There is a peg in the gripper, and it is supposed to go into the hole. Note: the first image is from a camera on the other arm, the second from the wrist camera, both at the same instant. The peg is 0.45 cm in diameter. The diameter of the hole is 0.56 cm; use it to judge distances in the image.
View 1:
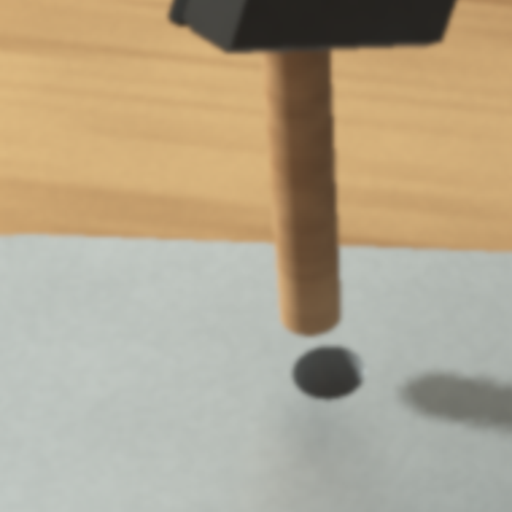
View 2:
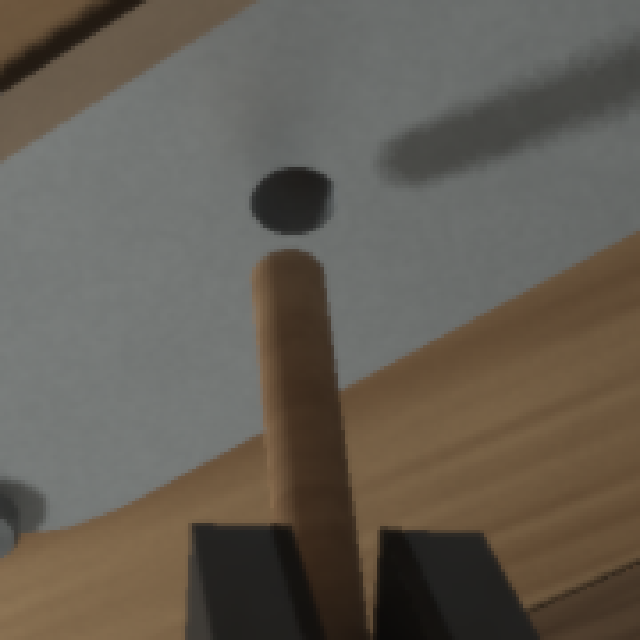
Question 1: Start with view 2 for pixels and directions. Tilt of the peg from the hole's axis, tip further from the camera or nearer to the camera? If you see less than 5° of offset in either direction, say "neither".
neither
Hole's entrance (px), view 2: (294, 201)
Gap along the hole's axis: 6 mm
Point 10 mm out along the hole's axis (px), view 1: (324, 280)
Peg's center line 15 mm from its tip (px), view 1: (302, 169)
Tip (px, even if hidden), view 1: (311, 318)
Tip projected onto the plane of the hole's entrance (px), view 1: (314, 372)
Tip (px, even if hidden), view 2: (287, 272)

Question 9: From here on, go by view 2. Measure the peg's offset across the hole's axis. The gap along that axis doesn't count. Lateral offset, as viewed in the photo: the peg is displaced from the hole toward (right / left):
Left

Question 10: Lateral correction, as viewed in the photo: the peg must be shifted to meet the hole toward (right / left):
Right
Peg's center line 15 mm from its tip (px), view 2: (305, 443)
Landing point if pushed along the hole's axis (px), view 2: (280, 210)
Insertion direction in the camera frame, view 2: [0.00, -0.64, 0.77]

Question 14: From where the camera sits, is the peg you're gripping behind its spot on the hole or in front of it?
Behind

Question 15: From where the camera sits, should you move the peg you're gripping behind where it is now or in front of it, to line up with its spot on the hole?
In front
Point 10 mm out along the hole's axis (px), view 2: (306, 305)
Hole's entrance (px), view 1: (329, 372)
